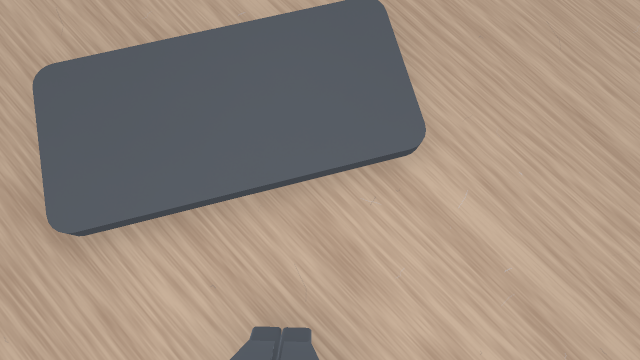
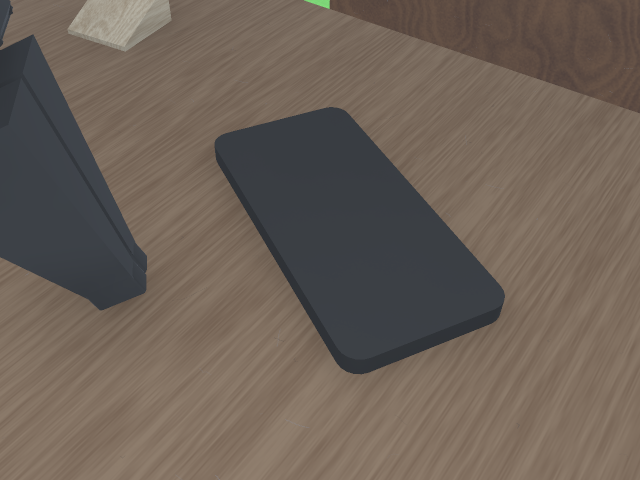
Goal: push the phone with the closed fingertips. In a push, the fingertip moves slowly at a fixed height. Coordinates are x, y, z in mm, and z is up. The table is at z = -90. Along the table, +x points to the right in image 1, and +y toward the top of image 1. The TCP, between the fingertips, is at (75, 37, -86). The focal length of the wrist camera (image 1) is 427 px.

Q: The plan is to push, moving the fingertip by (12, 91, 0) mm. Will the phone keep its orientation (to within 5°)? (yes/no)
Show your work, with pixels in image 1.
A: The push goes from (281, 353) to (315, 114).
In image 1, it goes mostly up.
The center of mass is at (230, 110).
The push's line passes right of the center of mass.
Pushing up, right of the center of mass, turns it counterclockwise.
Answer: no

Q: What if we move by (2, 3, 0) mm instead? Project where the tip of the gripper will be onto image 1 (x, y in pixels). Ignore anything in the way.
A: (288, 345)
